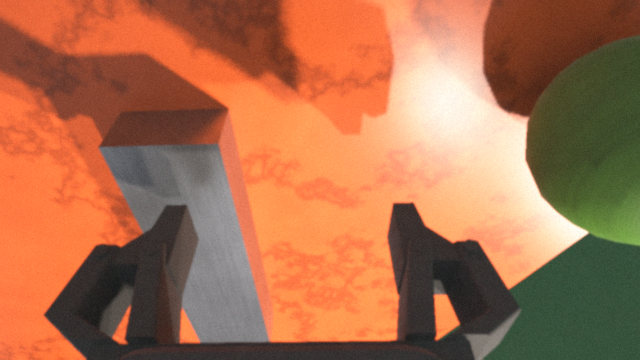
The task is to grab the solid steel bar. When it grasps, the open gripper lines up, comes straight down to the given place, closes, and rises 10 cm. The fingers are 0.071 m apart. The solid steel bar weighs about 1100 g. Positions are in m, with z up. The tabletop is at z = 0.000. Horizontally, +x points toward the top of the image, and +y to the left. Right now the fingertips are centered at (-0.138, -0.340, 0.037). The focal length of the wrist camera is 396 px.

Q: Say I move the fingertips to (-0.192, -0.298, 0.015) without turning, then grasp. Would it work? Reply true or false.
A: true

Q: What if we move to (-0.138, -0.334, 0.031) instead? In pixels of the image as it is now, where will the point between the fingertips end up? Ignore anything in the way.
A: (277, 210)

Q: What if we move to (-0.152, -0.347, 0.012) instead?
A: (313, 199)

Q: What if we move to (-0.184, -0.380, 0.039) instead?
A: (388, 294)

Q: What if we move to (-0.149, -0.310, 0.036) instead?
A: (215, 239)

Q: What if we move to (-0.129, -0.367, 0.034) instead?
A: (368, 198)

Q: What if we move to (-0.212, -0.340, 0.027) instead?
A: (299, 304)
